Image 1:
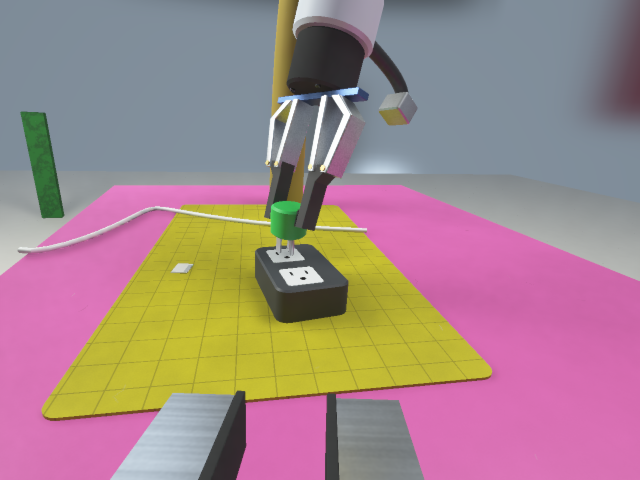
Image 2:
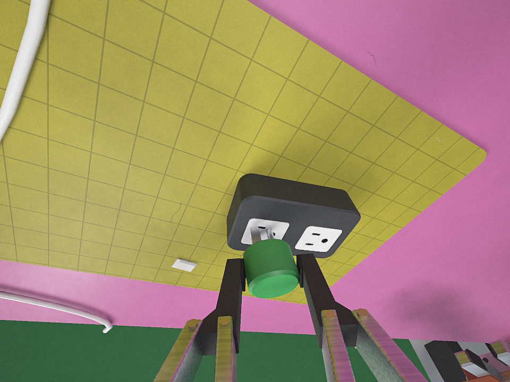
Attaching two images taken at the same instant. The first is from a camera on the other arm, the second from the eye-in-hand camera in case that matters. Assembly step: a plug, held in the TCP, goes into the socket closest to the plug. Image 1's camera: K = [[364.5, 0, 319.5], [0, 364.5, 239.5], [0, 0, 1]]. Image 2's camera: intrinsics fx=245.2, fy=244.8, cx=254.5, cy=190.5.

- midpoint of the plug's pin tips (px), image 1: (287, 252)
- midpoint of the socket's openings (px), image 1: (285, 254)
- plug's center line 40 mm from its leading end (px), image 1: (289, 211)
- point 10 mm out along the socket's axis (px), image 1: (285, 244)
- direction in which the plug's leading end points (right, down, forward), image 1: [-0.08, 0.92, 0.39]
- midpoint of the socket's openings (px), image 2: (264, 233)
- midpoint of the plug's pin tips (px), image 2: (261, 231)
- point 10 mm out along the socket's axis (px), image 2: (266, 244)
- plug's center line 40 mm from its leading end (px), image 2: (273, 279)
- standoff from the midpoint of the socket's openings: 0.7 mm
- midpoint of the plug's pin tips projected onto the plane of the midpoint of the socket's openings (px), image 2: (260, 230)
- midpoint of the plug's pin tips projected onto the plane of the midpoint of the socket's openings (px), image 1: (287, 253)
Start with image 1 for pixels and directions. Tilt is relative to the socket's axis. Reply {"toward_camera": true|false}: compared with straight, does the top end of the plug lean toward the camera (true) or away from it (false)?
{"toward_camera": true}
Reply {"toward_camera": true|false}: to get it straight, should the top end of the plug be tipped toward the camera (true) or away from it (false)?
{"toward_camera": false}
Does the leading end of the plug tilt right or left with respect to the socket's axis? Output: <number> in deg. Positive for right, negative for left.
-1.3
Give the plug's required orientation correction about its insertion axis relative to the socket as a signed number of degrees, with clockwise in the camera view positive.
20.5°
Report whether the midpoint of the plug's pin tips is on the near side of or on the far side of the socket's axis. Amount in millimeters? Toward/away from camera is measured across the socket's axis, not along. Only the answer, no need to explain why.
far side, 5.0 mm
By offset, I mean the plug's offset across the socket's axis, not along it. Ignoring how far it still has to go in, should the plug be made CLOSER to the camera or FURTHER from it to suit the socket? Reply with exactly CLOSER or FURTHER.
CLOSER
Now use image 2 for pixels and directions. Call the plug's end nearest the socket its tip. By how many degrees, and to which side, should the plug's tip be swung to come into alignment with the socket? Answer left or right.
4.0 degrees, right
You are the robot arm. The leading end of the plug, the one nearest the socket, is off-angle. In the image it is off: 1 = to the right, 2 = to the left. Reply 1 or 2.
2
